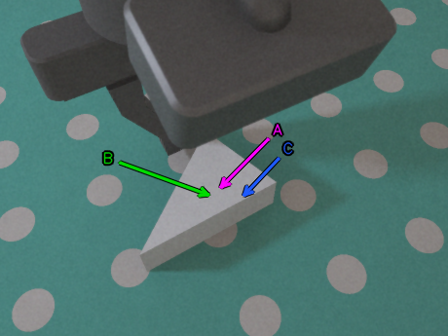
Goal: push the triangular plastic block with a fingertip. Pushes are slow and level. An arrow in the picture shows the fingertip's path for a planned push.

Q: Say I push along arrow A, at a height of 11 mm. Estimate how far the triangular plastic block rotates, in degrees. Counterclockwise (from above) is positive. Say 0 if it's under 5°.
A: 0
